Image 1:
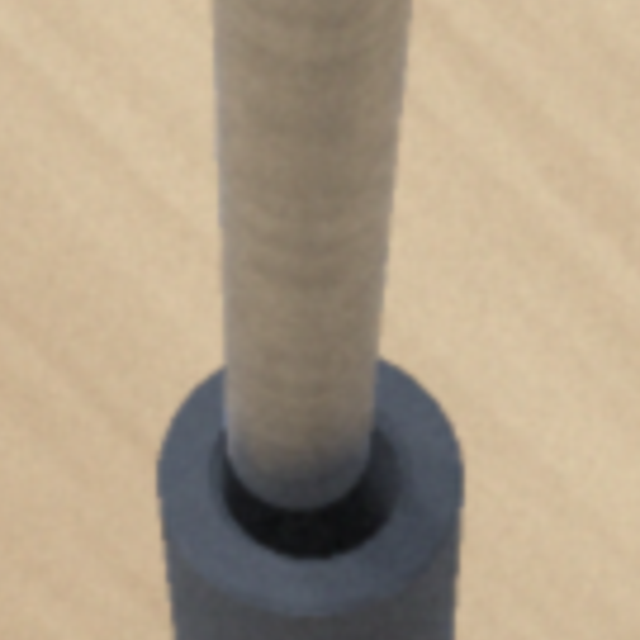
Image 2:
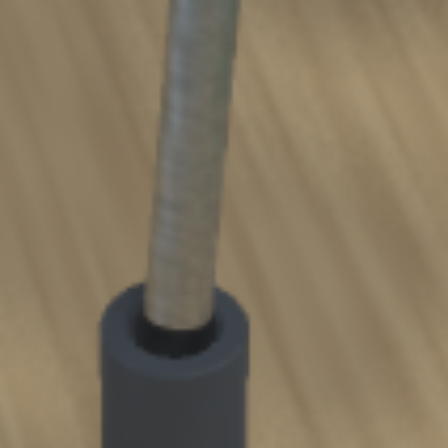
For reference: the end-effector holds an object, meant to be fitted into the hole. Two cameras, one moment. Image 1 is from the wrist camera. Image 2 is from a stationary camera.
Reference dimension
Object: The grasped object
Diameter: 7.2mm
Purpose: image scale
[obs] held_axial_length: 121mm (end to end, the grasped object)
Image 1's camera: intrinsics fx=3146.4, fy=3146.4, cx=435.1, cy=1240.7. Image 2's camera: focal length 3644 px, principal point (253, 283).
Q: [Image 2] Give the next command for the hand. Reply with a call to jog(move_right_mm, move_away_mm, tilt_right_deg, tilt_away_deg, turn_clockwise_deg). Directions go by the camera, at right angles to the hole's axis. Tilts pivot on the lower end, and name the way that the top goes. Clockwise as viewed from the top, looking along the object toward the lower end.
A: jog(-0.3, 0.7, -4, -11, 0)
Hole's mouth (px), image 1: (310, 473)
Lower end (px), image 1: (298, 439)
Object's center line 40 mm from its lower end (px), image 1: (309, 80)
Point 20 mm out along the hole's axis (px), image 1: (305, 244)
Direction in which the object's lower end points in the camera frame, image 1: [-0.05, 0.09, 0.99]
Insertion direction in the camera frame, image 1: [-0.03, 0.28, 0.96]
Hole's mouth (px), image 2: (174, 324)
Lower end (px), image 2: (177, 311)
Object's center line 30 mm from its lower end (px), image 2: (199, 59)
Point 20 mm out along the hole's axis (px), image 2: (175, 180)
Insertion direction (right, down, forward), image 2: [-0.02, 0.74, 0.67]
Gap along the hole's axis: 2.5 mm
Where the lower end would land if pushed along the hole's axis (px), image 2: (177, 328)
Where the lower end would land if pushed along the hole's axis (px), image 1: (299, 465)
